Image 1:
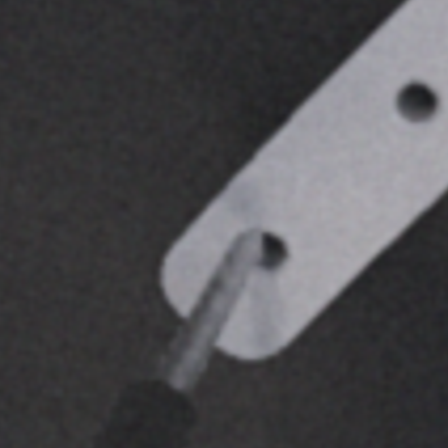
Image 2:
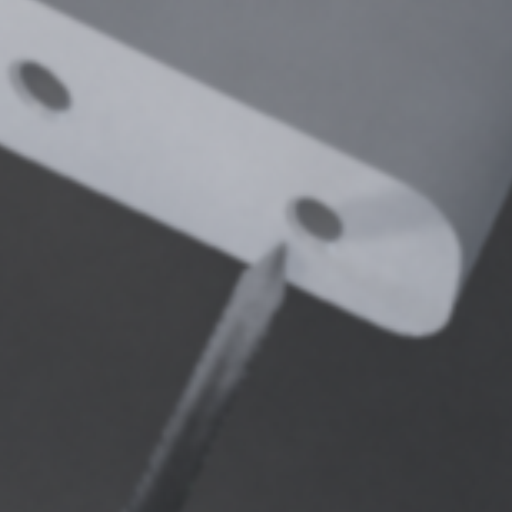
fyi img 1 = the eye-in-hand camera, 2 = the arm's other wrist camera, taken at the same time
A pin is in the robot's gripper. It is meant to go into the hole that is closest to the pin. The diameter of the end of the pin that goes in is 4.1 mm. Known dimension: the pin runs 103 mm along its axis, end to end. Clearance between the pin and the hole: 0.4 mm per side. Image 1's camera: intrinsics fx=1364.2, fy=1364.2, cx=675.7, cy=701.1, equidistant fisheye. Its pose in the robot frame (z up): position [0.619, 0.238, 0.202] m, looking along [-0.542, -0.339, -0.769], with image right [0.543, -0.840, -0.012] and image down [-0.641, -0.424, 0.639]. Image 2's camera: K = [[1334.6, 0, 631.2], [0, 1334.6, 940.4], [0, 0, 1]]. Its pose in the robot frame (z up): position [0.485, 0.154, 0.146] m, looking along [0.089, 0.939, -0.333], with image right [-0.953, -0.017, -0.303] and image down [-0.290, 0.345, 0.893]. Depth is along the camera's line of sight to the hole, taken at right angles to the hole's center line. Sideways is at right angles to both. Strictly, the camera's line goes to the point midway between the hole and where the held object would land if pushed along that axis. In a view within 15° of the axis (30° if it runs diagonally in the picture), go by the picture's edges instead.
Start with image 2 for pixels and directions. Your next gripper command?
Swing the pin's rear end 5 degrees to the far side, pivoting on its leading end. Move the pin 1.7 mm right and 3.5 mm to the near side. Then slide it straight in.
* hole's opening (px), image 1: (265,253)
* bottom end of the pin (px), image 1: (259,226)
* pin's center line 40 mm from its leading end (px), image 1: (157,412)
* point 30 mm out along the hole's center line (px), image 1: (187,362)
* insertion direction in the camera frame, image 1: [0.01, -0.64, 0.77]
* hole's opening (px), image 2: (316,225)
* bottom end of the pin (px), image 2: (284,243)
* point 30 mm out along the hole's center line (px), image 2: (184,471)
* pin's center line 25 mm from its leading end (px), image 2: (190,435)
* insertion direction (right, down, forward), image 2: [0.30, -0.89, 0.33]
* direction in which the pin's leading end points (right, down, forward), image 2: [0.23, -0.89, 0.40]
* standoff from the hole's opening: 1.0 mm
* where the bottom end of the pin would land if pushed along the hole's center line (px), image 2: (288,235)
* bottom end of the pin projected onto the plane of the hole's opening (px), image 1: (261,223)
